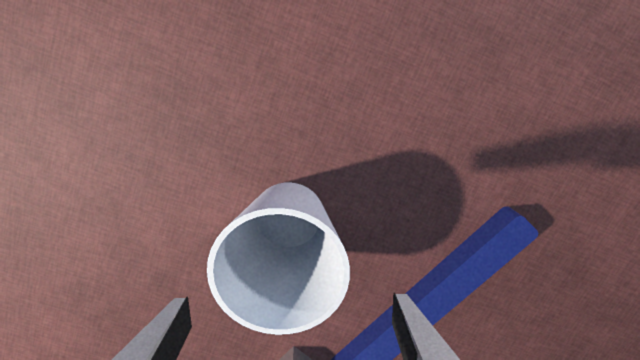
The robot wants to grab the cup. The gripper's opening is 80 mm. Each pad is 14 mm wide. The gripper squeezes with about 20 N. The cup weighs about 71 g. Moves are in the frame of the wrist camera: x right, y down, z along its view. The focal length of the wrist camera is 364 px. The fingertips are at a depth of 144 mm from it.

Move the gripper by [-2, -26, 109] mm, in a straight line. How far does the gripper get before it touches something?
About 67 mm

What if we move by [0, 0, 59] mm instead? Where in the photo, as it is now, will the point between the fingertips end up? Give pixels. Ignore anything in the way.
[299, 272]

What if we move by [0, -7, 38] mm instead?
[297, 269]
